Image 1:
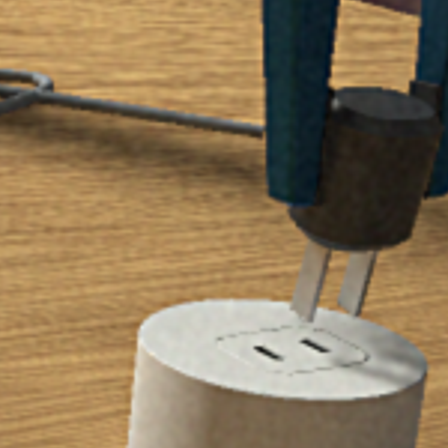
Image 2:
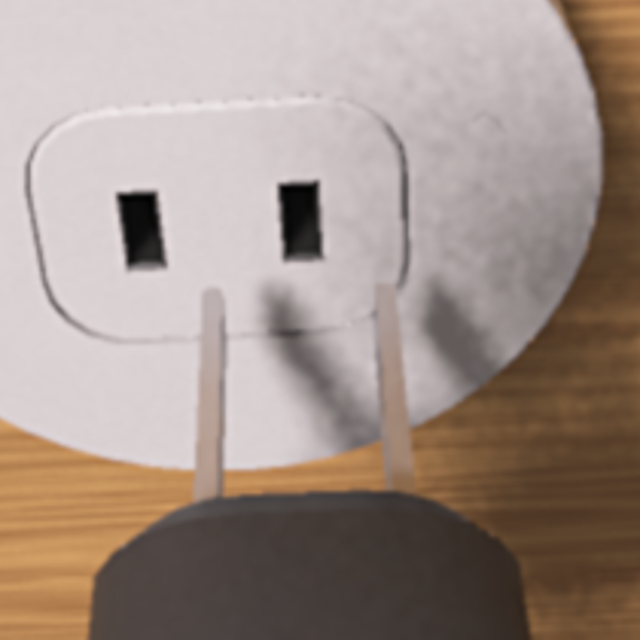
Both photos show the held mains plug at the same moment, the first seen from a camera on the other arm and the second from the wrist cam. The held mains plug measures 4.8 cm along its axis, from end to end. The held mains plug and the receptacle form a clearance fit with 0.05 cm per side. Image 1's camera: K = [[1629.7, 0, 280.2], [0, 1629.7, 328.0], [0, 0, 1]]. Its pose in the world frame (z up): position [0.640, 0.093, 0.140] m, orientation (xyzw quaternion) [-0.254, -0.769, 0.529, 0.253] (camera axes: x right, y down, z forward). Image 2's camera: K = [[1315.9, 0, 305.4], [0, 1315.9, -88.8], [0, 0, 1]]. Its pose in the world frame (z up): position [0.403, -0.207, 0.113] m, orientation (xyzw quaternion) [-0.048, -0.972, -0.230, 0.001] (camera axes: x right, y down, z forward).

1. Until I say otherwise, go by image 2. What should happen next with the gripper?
Tilt the held mains plug's rear end 11° towards the camera, pivoting on its tip. Shift the held mains plug 6 mm left and 1 mm towards the camera. Then guide it straight in.
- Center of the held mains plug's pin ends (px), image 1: [324, 313]
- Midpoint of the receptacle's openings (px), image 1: [293, 349]
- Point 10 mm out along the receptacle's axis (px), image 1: [299, 304]
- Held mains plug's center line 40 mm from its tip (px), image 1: [373, 137]
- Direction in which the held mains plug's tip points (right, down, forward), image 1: [-0.23, 0.87, 0.44]
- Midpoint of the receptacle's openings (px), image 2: [221, 227]
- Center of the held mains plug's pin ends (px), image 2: [299, 308]
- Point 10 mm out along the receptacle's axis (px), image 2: [216, 317]
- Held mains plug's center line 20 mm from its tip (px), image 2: [307, 576]
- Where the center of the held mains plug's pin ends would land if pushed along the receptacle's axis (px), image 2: [297, 239]
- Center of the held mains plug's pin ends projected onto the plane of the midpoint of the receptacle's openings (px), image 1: [319, 348]
